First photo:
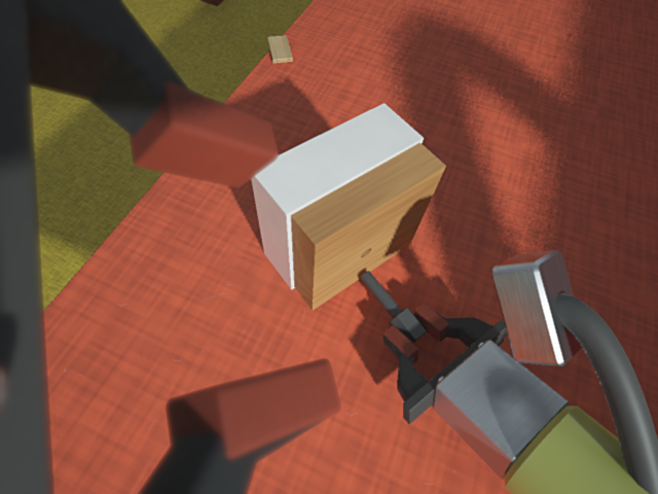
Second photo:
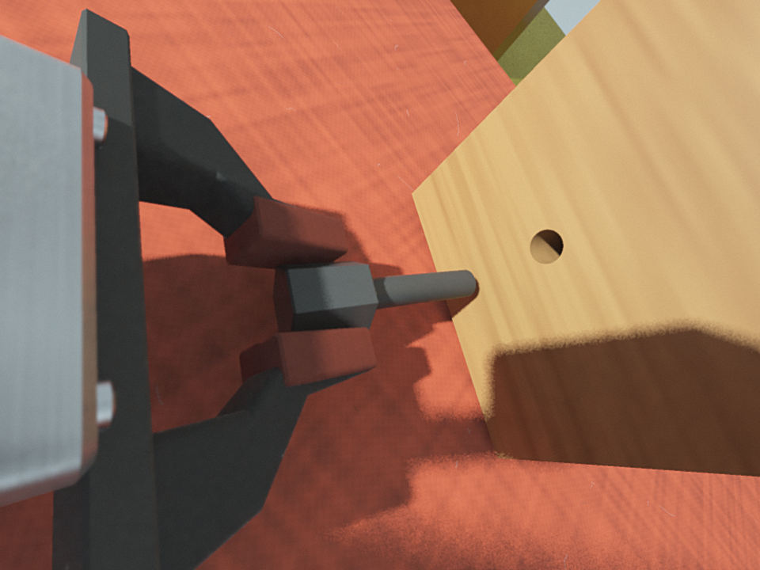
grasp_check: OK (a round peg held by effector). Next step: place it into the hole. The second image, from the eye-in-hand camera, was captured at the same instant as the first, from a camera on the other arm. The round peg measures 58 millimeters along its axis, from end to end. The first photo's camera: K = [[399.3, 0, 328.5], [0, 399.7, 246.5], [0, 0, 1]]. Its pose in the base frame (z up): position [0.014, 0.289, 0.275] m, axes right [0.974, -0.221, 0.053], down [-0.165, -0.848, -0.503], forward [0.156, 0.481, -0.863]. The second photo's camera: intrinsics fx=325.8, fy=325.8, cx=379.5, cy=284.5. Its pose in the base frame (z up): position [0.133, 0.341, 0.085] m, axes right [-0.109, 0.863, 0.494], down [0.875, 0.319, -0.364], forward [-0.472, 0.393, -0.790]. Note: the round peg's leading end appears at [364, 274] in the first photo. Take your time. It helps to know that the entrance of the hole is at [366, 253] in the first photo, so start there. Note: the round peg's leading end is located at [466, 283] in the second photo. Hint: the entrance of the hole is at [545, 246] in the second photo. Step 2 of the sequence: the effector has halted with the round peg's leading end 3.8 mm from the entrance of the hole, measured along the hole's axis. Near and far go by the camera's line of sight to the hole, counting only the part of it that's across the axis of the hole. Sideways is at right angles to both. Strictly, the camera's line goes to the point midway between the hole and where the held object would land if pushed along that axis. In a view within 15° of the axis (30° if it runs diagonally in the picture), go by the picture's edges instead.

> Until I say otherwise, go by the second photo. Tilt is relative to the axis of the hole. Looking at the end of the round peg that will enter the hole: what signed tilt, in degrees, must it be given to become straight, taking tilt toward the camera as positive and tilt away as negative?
-3°
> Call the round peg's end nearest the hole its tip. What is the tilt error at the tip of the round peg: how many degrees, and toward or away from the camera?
3° toward the camera
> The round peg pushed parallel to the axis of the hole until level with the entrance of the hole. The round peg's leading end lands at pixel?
[475, 282]
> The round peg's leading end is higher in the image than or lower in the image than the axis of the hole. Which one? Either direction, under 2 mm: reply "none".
Lower
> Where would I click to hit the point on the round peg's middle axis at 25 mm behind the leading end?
[401, 290]
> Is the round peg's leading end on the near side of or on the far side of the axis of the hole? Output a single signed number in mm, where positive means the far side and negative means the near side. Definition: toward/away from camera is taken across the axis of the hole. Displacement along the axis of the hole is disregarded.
+23.7
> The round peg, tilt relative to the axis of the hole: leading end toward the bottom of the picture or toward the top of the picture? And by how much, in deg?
1 degree up
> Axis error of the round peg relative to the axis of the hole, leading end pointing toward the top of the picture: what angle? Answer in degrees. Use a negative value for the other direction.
+1
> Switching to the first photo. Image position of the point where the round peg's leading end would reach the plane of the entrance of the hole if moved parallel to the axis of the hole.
[361, 270]
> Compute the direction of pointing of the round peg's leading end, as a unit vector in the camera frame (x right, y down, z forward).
[-0.59, -0.74, 0.32]
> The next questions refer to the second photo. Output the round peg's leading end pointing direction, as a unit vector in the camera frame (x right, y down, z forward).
[0.86, -0.09, 0.50]
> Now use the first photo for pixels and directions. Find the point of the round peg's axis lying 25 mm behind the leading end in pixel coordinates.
[386, 301]
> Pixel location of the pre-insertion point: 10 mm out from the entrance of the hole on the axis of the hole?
[375, 263]
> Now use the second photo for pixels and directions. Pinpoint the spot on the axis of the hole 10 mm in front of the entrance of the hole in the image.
[523, 246]
